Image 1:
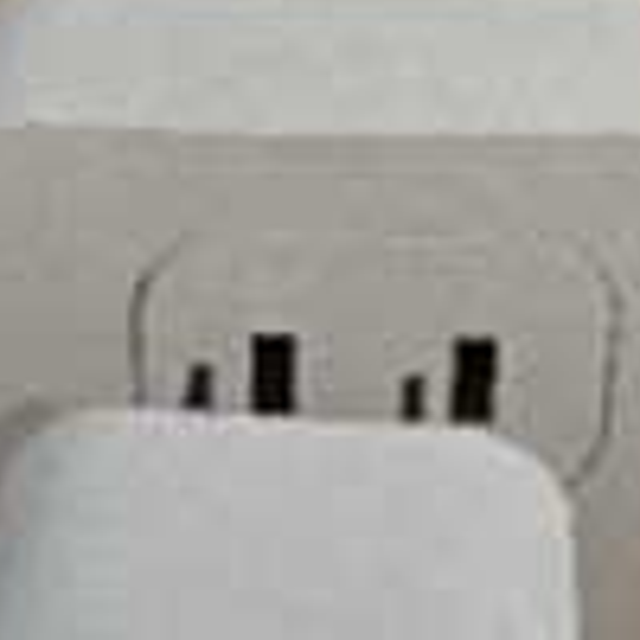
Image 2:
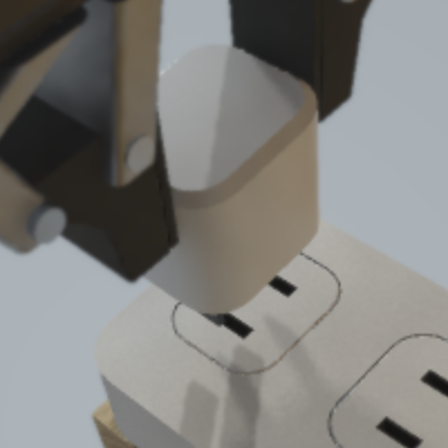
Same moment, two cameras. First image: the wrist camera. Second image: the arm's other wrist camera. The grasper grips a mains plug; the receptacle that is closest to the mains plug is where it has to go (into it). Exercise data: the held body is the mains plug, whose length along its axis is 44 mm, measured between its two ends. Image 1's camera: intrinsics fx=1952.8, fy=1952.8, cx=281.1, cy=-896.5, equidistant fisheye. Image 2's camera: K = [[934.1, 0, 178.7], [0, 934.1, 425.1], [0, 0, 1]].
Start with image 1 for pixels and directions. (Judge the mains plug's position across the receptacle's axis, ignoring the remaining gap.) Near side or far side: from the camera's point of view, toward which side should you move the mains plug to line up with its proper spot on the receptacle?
Far side
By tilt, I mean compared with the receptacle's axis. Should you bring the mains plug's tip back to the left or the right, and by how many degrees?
The left, 3°
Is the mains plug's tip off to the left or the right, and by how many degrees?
The right, 3°
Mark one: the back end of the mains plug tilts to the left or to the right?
left
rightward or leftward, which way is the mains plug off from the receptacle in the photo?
leftward
